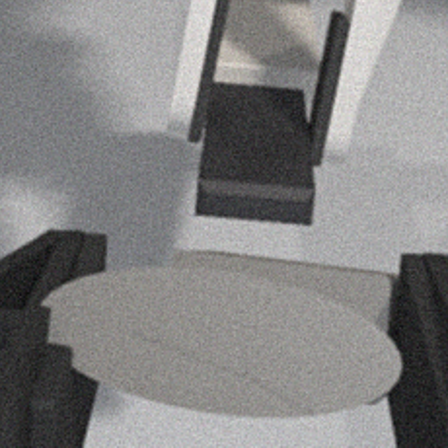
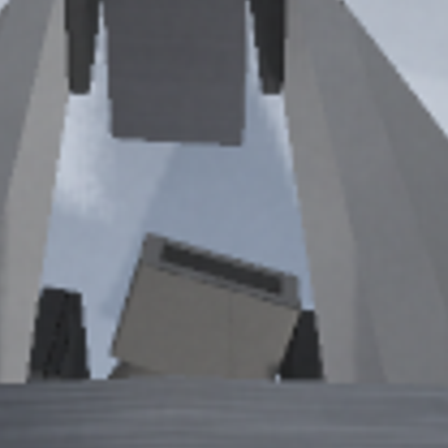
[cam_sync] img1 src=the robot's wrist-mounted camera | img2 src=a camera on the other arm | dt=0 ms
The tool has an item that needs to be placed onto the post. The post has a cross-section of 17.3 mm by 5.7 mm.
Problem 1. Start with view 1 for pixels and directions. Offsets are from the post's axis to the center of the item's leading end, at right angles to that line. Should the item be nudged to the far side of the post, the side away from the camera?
No
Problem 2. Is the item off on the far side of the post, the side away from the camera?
Yes
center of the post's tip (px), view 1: (254, 206)
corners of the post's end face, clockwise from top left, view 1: (205, 192), (306, 201), (303, 220), (203, 211)
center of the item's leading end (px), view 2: (221, 269)
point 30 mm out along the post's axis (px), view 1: (253, 310)
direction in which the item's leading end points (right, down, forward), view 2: [0.28, -0.95, -0.14]
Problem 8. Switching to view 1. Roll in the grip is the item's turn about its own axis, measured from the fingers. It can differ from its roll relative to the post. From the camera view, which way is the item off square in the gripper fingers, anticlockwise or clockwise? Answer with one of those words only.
clockwise
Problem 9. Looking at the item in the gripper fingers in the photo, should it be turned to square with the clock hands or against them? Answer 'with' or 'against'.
against
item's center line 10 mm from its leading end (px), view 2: (202, 327)
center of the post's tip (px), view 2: (179, 135)
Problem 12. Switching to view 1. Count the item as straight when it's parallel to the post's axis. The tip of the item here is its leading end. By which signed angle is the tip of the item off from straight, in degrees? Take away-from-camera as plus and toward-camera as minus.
+26°
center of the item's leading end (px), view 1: (300, 317)
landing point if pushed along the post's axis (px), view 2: (223, 129)
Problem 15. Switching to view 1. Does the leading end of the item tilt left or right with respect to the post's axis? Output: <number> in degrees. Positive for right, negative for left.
+12
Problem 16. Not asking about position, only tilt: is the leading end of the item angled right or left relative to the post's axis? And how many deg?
12 degrees right
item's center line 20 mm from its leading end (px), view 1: (265, 326)
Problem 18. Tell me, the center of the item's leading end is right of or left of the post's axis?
right
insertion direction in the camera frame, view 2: [-0.01, -0.85, -0.52]
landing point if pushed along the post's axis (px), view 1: (293, 222)
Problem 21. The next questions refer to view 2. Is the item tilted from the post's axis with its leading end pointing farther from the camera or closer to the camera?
farther
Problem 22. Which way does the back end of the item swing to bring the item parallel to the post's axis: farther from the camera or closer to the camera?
farther
